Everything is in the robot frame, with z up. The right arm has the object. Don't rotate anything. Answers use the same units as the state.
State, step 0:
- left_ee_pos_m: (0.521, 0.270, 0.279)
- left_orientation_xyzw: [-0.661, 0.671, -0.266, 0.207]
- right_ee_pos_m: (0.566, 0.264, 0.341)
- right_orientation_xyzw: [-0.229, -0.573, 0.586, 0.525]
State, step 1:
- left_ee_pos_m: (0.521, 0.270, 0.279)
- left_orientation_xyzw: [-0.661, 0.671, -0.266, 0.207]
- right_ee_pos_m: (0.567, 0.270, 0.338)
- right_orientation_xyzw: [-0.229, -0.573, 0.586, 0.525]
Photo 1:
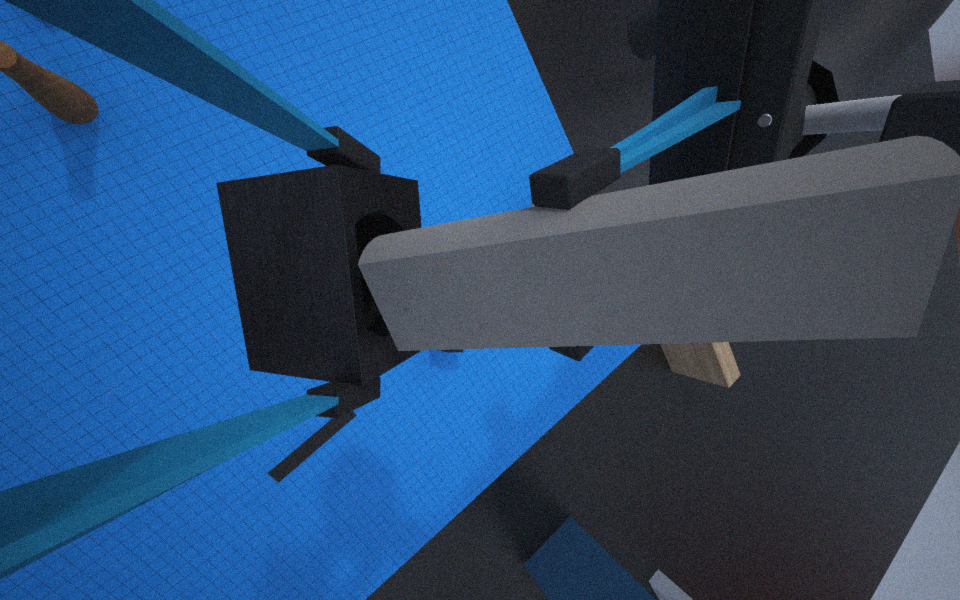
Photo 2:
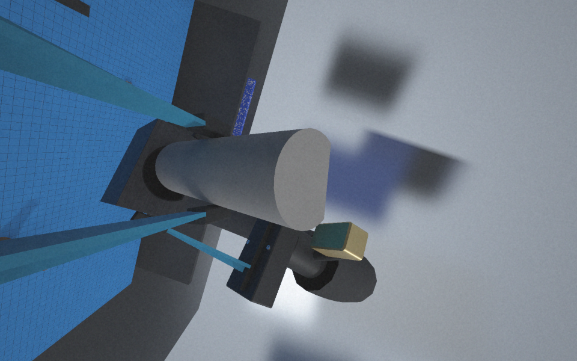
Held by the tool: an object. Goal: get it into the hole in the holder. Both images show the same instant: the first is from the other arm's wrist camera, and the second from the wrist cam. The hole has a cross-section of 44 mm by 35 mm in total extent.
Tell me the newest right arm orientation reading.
[-0.229, -0.573, 0.586, 0.525]
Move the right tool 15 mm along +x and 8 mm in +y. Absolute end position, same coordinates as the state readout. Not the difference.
(0.582, 0.278, 0.338)
